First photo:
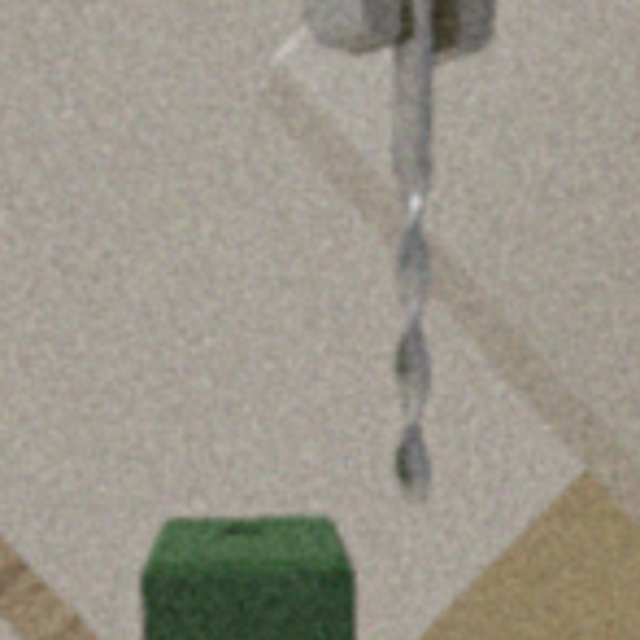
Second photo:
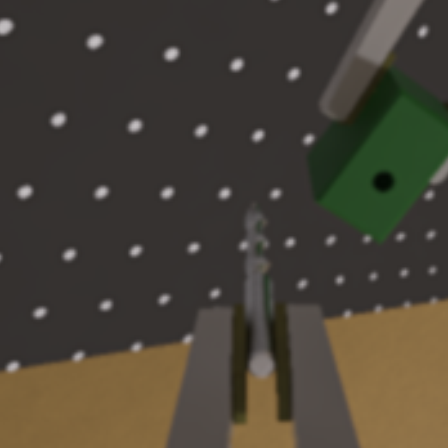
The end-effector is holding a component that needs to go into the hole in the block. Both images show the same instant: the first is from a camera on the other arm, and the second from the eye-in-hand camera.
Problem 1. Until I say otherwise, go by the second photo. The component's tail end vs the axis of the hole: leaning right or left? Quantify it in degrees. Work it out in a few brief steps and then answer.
Leading end at (255, 212)
50 mm back along its center line: (260, 327)
If it were straight, that would be at (255, 333)
The difference has a component of 5.7 px right
At about 6.61 px/mm, that's 5.7 / 6.61 = 0.9 mm
Its tail end leans asin(0.9 / 50) = 1° that way, so its leading end points left
Answer: right, 1°
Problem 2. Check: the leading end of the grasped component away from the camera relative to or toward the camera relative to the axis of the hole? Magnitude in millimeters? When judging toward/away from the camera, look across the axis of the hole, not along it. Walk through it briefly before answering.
The second photo: leading end at (255, 212), hole at (383, 181)
The first photo: leading end at (411, 501), hole at (244, 531)
Let g be the gap along the axis, d the offset away from the second photo's camera, and s the offset to the right in the second photo
s ≈ -26.8 mm
In the second photo it looks -3.7 mm out along the axis: 0.36 g + 0.91 d + 0.19 s = -3.7
In the first photo it looks 2.9 mm out along the axis: 0.99 g + 0.09 d - 0.1 s = 2.9
Solving: g = 0.1 mm, d = 1.5 mm
Answer: away, 1.5 mm
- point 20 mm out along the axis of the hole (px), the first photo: (242, 312)
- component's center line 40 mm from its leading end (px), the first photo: (412, 117)
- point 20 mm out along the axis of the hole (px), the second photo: (397, 218)
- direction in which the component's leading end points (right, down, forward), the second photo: [-0.13, -0.32, 0.94]
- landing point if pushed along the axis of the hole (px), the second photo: (255, 211)
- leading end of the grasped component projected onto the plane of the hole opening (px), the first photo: (411, 503)
